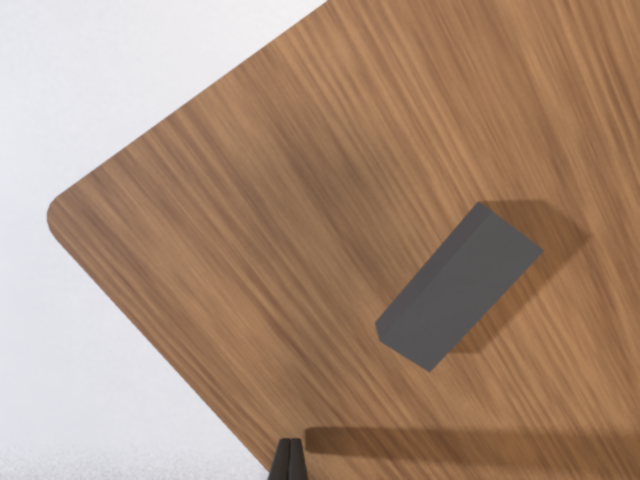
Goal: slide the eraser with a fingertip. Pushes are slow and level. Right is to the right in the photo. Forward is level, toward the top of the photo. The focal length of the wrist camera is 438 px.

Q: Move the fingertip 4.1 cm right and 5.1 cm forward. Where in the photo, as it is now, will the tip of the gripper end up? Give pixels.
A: (418, 319)

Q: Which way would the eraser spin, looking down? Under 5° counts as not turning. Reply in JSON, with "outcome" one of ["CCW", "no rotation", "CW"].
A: {"outcome": "no rotation"}

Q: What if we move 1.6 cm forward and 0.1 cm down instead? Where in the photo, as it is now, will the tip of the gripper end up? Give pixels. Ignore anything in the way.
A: (290, 410)

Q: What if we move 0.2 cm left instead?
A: (286, 448)
